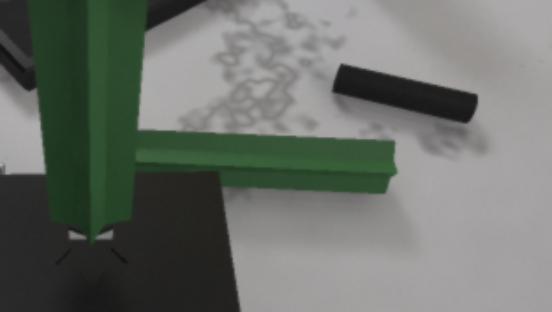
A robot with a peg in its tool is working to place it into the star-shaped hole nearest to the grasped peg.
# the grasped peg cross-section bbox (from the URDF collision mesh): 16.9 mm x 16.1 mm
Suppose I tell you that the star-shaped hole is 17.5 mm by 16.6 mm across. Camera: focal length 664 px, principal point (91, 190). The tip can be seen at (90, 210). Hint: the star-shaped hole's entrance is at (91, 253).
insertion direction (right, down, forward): [0.01, 0.58, 0.81]
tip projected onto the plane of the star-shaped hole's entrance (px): (91, 253)
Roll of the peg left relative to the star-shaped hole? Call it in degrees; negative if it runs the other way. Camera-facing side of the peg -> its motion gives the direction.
0
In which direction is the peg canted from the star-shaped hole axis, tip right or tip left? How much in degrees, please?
0°
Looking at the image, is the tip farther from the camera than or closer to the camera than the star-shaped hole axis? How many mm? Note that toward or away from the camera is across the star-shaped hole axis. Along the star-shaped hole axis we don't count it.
0.0 mm
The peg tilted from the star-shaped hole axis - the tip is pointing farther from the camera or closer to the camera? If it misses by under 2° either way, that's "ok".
ok
